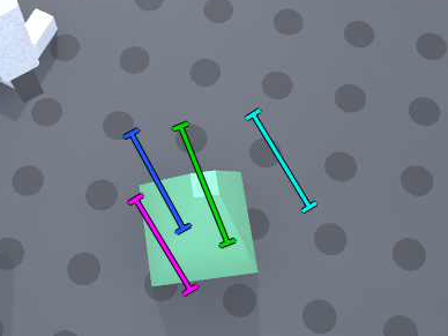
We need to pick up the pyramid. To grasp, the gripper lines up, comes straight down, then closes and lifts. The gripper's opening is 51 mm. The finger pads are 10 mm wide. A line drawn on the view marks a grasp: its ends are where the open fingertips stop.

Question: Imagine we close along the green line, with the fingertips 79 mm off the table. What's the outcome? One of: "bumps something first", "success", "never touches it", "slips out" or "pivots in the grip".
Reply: never touches it
